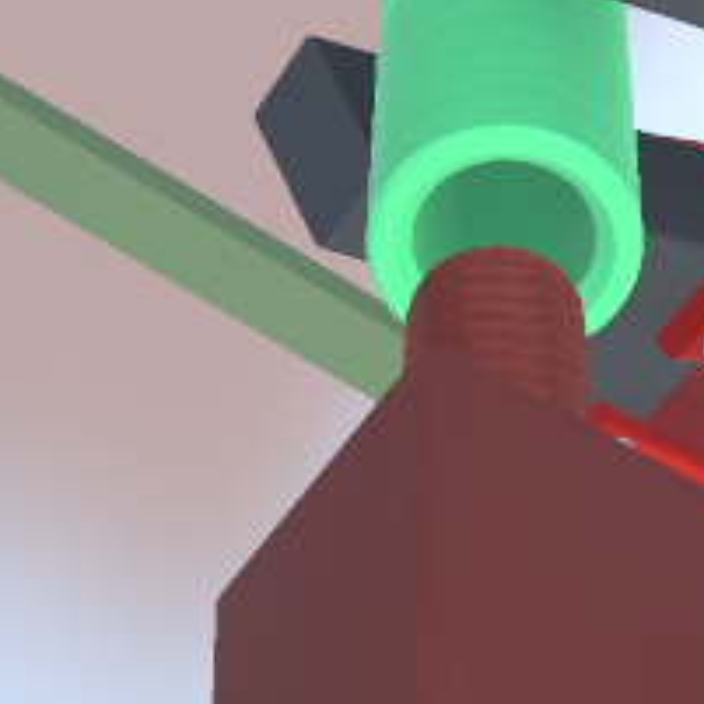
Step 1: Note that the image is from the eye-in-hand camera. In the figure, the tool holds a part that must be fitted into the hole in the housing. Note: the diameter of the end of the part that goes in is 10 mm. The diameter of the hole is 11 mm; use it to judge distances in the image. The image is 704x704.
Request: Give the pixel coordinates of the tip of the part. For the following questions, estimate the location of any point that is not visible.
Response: (496, 315)
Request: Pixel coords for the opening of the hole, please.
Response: (504, 251)
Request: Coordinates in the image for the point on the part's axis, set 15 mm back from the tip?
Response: (493, 495)
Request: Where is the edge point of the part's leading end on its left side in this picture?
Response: (408, 316)
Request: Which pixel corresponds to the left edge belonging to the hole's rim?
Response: (411, 252)
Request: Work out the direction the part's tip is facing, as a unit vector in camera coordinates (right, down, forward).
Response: [0.02, -0.74, 0.68]
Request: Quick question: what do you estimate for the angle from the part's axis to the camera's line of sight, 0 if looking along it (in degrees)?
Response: 36.8
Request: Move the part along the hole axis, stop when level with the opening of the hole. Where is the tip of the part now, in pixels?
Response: (495, 201)
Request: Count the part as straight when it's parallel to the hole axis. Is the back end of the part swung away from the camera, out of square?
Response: Yes
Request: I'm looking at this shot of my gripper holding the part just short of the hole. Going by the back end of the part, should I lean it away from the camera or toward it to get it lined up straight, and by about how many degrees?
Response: Toward the camera, 2.1°
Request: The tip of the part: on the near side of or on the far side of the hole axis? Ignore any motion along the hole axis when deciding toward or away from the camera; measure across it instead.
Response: Near side
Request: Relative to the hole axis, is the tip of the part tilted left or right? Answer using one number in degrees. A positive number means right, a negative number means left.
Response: +0.6
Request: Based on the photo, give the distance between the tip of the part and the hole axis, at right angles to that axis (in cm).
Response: 0.3
